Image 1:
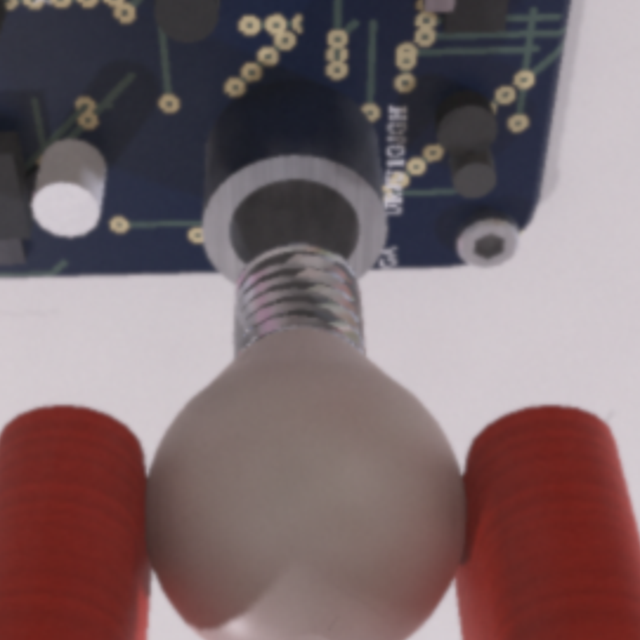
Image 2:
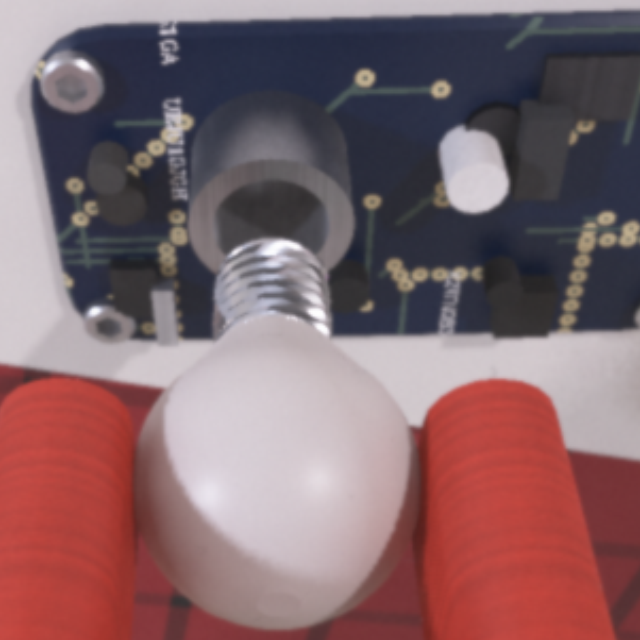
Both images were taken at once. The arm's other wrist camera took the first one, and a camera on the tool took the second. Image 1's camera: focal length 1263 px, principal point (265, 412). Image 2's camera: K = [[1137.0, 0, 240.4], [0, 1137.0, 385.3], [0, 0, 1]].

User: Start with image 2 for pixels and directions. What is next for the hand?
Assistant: It's lined up and straight, so push it straight in.

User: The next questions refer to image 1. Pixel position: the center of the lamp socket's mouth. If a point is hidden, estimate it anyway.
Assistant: (294, 232)

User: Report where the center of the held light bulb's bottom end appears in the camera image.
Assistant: (297, 289)

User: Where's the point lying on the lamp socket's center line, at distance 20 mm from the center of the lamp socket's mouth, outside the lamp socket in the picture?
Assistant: (298, 374)

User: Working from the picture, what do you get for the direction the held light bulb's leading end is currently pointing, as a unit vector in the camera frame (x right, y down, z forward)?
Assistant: [0.00, -0.72, 0.69]

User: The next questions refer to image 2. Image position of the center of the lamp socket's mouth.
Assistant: (271, 227)

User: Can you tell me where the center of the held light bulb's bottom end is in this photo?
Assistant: (271, 279)

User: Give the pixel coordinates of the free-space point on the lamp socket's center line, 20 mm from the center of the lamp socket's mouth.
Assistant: (274, 356)

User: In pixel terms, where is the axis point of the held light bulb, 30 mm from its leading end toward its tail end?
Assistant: (276, 509)

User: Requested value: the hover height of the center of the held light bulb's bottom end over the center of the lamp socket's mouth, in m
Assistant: 0.009 m

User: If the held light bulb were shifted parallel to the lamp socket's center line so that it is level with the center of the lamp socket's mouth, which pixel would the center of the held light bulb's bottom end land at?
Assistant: (270, 227)

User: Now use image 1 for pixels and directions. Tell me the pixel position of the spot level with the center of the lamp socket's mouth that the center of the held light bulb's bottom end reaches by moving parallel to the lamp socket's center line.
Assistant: (295, 232)
